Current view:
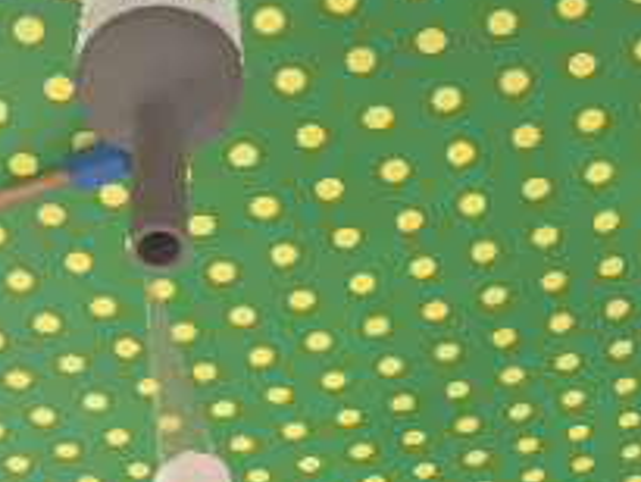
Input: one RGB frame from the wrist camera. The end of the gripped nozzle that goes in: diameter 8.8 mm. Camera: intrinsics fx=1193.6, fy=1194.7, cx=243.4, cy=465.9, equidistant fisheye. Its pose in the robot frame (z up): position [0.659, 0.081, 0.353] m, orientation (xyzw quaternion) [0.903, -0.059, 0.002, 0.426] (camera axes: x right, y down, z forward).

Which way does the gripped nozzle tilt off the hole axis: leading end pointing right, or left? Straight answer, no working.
Left
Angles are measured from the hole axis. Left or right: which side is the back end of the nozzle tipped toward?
Right
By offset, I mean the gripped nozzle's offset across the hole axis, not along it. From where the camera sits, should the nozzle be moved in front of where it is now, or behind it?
behind
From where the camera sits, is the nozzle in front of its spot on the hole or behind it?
in front
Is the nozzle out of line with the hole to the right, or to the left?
left
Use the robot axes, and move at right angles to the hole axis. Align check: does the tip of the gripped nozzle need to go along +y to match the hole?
No
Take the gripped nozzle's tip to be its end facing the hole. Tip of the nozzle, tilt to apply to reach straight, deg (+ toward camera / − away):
3.3°
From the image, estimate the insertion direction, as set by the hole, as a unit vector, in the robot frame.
[0.00, 0.00, -1.00]
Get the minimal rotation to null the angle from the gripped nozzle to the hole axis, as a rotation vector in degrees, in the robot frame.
[2, -8, 0]
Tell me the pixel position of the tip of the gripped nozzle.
(149, 280)
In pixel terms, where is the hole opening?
(159, 248)
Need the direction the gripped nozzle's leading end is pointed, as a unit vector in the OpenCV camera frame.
[-0.19, -0.72, 0.66]
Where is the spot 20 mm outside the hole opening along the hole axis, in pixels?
(159, 314)
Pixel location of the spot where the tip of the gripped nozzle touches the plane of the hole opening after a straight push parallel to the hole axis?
(149, 165)
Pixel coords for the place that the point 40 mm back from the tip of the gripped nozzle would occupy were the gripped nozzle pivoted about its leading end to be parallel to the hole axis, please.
(148, 457)
